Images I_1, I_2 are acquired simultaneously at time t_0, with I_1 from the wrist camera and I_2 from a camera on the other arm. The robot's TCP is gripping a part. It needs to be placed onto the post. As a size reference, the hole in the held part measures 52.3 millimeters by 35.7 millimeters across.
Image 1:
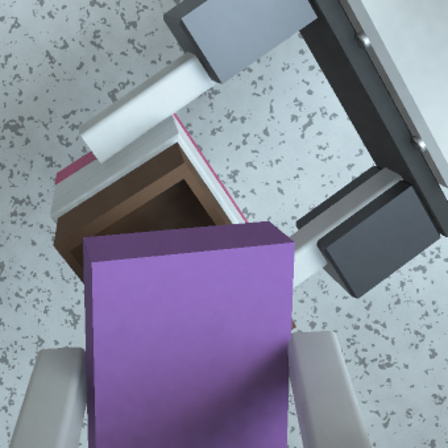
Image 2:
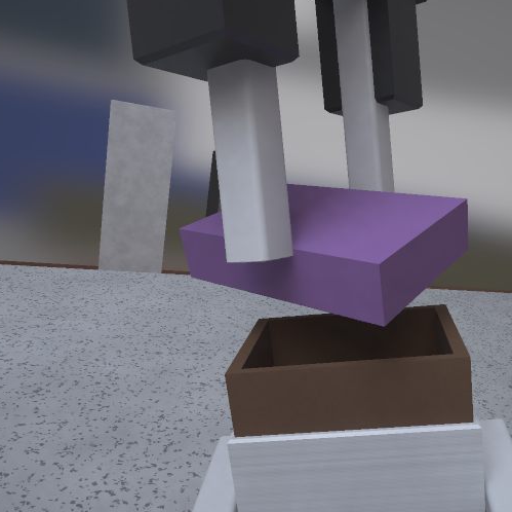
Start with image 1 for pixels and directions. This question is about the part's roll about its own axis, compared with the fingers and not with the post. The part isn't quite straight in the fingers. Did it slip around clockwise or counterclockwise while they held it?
It slipped around clockwise, 6 degrees.
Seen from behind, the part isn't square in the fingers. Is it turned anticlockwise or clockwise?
clockwise
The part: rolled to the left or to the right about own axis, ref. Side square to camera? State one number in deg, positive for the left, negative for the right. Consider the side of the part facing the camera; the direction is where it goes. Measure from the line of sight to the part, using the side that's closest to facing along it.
-24
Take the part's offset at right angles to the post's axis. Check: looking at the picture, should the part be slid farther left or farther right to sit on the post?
Farther right
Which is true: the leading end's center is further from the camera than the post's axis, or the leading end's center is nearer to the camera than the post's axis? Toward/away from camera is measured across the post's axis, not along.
further
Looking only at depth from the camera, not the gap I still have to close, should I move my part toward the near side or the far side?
Toward the near side.
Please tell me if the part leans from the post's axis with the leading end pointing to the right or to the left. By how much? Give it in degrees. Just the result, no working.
10° left
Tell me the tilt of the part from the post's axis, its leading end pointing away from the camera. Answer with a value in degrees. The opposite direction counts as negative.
+4
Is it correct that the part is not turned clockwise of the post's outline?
No
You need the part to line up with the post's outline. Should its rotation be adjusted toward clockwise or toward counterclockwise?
It should be adjusted toward counterclockwise.
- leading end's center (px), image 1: (178, 353)
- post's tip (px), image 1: (180, 288)
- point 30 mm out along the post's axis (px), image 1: (197, 370)
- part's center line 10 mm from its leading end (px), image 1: (191, 379)
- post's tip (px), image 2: (348, 334)
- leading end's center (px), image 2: (328, 264)
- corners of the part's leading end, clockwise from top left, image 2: (191, 278), (293, 225), (468, 250), (384, 327)
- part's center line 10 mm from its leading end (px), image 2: (322, 225)
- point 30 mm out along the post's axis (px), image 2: (336, 211)
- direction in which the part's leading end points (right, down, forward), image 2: [0.11, 0.91, 0.39]
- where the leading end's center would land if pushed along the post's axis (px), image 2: (334, 328)
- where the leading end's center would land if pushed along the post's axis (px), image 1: (170, 310)
